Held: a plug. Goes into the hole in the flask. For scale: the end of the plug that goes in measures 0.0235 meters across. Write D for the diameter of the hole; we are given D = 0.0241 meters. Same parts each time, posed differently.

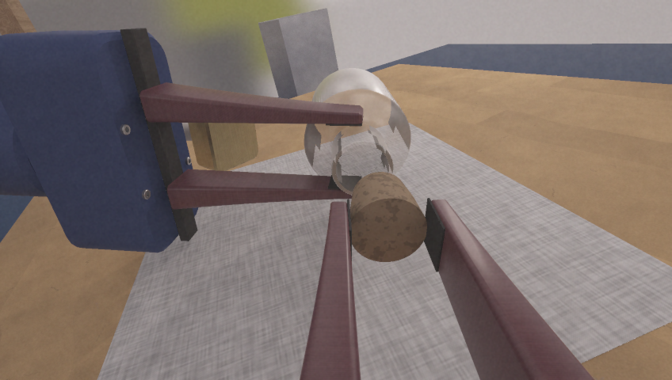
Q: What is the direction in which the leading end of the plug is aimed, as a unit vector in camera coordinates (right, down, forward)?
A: [-0.01, -0.46, 0.89]

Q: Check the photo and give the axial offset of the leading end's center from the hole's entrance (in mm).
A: 25.3 mm

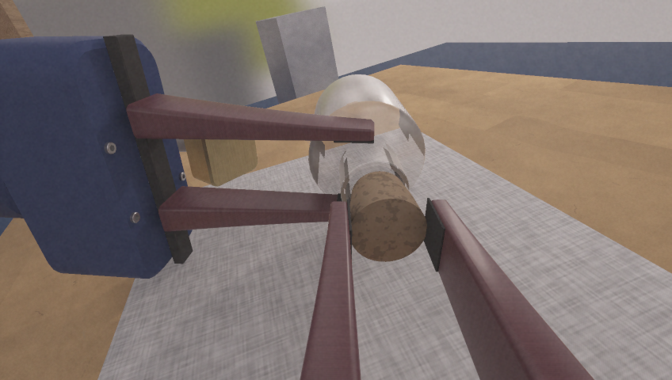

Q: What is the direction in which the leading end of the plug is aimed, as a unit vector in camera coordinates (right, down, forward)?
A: [-0.03, -0.48, 0.88]

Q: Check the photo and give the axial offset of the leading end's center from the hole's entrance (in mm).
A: 7.3 mm

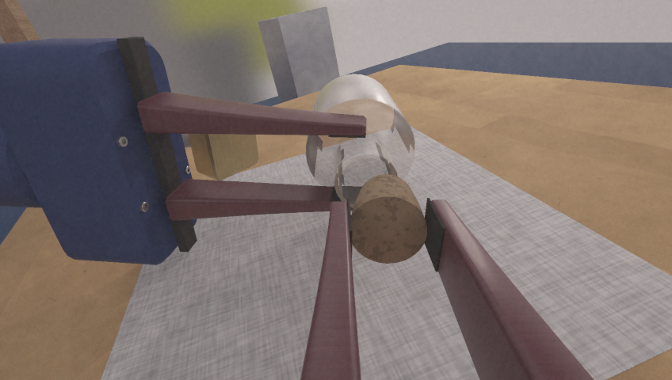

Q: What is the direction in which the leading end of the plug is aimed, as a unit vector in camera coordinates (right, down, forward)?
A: [0.11, -0.41, 0.91]

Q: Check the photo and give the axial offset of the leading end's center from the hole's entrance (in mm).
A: 19.3 mm

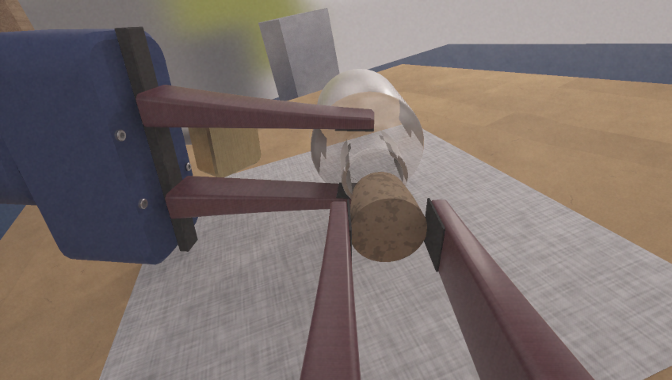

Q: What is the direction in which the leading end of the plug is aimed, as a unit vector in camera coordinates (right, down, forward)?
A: [-0.01, -0.46, 0.89]

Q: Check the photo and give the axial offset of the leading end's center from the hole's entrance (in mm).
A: 14.3 mm

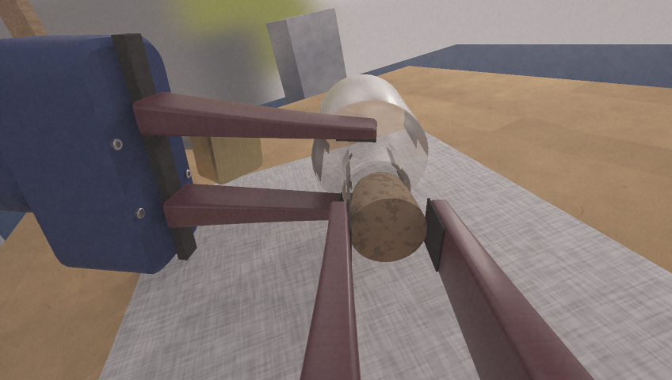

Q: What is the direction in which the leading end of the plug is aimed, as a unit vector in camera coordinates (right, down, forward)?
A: [-0.01, -0.46, 0.89]

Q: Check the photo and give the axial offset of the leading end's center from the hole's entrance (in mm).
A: 7.6 mm

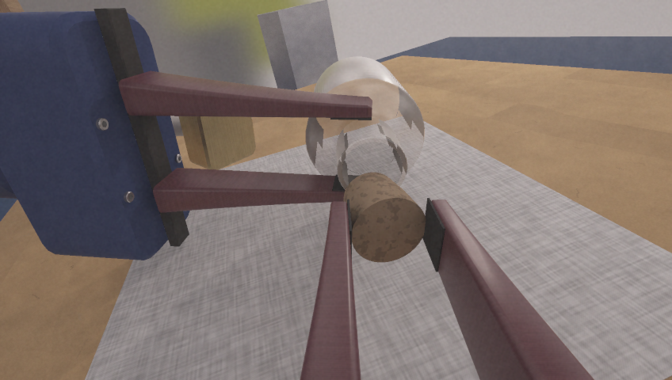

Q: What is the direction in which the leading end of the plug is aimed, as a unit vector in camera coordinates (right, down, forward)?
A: [-0.18, -0.45, 0.87]

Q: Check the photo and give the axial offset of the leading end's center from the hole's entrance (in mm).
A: 9.3 mm

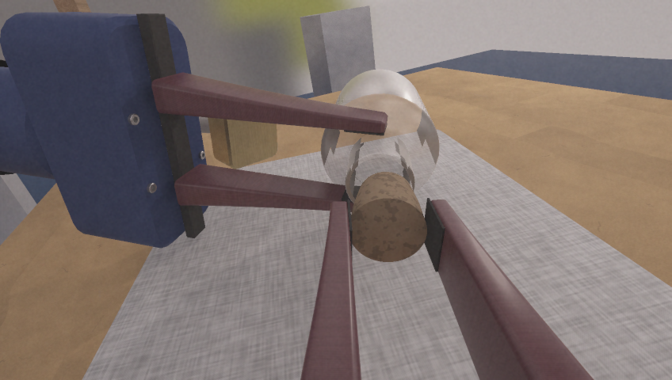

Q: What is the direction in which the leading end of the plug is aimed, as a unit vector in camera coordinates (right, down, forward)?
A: [0.10, -0.46, 0.88]

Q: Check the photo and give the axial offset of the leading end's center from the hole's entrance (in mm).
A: 8.1 mm

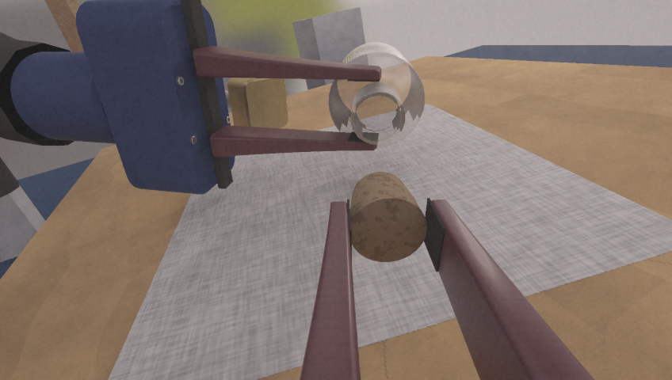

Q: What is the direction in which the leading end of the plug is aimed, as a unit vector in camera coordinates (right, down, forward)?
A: [-0.01, -0.46, 0.89]

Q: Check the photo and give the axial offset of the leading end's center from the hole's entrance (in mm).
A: 56.8 mm
